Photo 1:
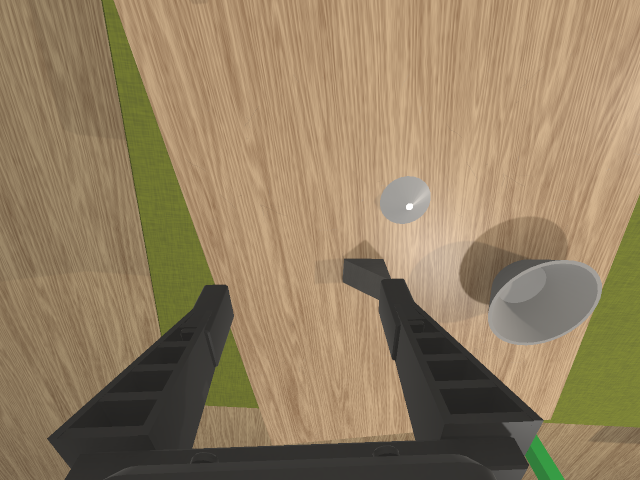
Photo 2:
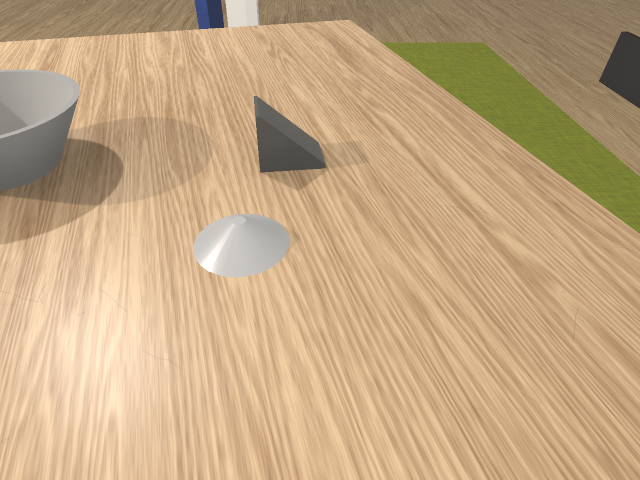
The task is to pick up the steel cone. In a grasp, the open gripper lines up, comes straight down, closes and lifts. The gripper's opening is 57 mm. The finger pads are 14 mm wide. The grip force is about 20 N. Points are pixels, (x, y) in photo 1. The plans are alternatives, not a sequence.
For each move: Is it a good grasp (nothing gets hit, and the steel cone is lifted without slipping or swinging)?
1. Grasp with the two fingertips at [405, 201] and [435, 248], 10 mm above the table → No.
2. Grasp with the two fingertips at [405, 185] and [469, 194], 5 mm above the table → No.
